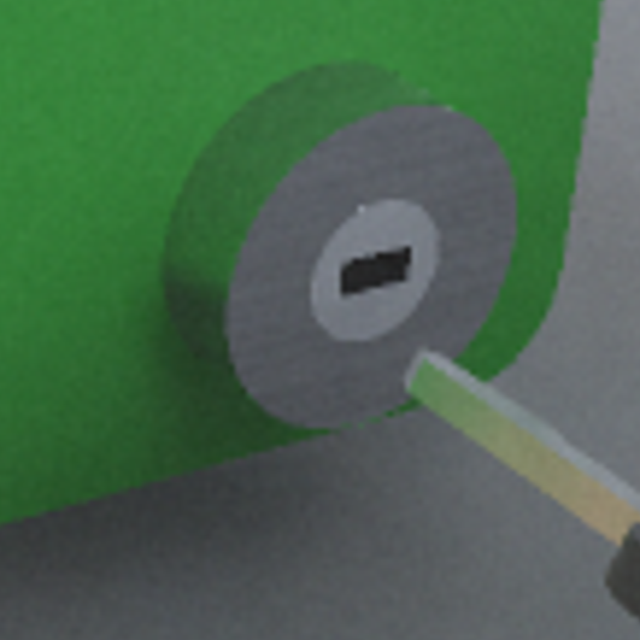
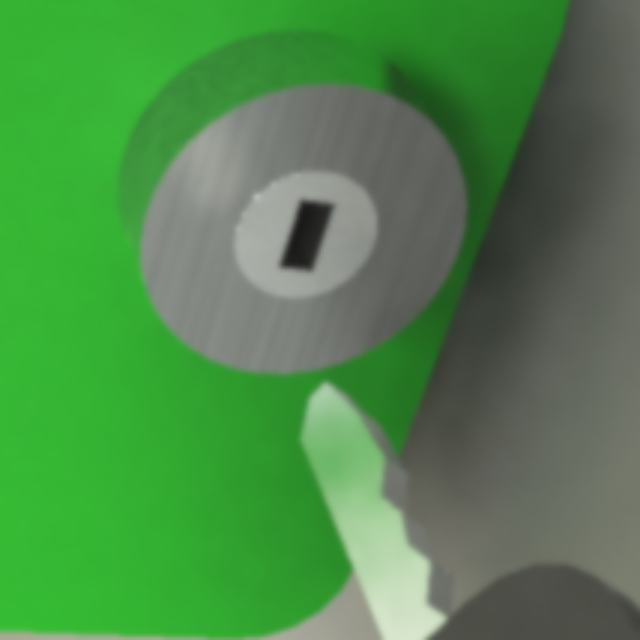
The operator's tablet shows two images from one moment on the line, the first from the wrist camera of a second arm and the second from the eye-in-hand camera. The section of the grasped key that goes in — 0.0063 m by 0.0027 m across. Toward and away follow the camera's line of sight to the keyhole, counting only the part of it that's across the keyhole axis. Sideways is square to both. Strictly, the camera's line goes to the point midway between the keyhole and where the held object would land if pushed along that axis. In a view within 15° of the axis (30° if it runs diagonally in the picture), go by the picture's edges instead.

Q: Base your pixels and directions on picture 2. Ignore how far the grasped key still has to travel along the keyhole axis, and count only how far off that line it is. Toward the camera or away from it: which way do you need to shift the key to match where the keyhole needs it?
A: Toward
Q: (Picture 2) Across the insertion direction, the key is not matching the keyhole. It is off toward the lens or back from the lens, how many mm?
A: Back from the lens, 4.9 mm.
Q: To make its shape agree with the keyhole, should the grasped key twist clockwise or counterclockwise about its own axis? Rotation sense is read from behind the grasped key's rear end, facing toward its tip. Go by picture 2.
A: counterclockwise
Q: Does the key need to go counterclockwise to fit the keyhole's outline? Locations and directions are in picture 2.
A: Yes
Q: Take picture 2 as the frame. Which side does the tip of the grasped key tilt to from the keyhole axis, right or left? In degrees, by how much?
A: 0°
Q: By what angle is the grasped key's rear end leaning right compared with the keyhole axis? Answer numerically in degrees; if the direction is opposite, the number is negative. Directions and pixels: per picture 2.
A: 0
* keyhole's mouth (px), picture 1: (375, 271)
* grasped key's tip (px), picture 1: (419, 366)
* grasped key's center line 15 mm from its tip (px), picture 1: (548, 458)
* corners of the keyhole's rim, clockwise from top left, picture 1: (342, 262), (411, 245), (407, 280), (338, 298)
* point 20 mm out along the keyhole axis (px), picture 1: (533, 382)
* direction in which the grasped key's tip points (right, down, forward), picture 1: [-0.49, -0.47, 0.73]
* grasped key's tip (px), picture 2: (329, 397)
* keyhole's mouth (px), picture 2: (306, 235)
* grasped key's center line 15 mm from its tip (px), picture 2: (382, 515)
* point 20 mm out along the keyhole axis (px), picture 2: (375, 374)
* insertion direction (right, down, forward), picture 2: [-0.30, -0.61, 0.73]
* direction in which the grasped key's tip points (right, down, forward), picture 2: [-0.29, -0.61, 0.74]
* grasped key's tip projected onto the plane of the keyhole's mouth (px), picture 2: (284, 298)
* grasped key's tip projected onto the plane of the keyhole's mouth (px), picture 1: (309, 286)
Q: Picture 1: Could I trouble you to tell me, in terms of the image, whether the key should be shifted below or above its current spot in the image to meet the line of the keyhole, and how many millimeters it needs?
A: Above, 3.9 mm
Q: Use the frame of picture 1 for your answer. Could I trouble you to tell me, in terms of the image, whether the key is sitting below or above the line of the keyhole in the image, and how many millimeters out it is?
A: Below, 3.9 mm
